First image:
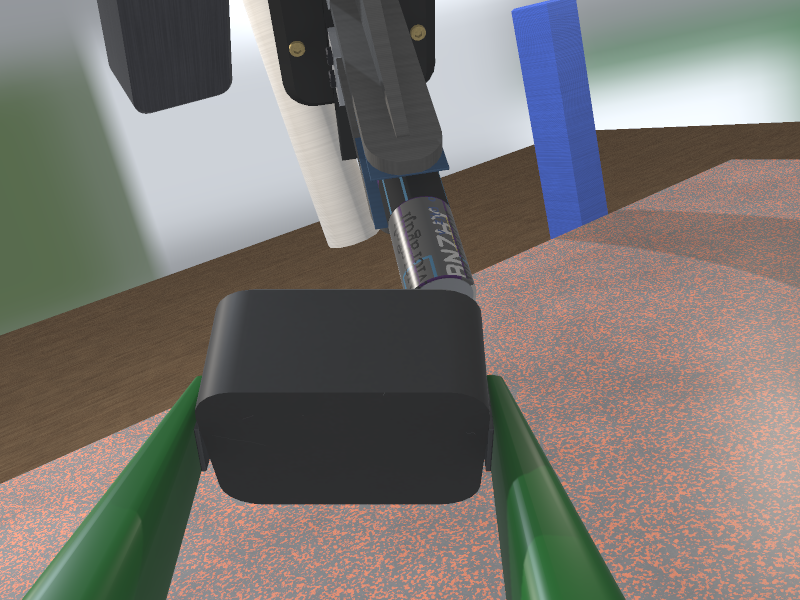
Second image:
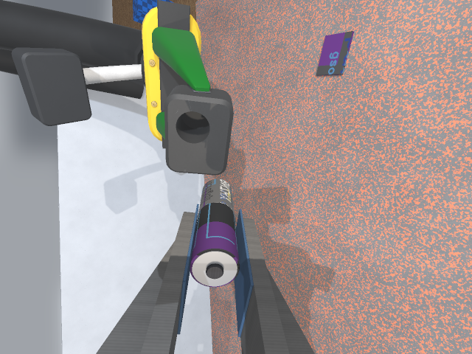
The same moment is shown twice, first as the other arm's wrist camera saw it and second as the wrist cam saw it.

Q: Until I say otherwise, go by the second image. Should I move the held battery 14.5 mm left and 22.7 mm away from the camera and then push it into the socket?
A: Not yet. That move goes the wrong way. Tilt the held battery's tail end 10.4 deg away from the camera, pivoting on its leading end. Shift the held battery 14.5 mm left and 22.7 mm toward the camera. Then slide it straight in.
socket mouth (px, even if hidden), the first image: (314, 336)
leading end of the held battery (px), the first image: (442, 300)
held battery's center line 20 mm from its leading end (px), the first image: (423, 230)
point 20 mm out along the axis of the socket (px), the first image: (322, 253)
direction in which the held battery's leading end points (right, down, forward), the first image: [0.18, 0.75, -0.63]
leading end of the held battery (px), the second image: (217, 192)
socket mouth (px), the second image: (193, 128)
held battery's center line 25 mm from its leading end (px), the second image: (216, 220)
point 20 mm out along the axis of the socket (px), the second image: (188, 145)
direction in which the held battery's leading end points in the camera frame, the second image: [-0.06, -0.38, 0.92]
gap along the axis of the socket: 20.8 mm
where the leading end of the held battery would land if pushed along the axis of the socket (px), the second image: (217, 169)
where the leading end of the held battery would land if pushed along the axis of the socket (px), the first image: (446, 384)
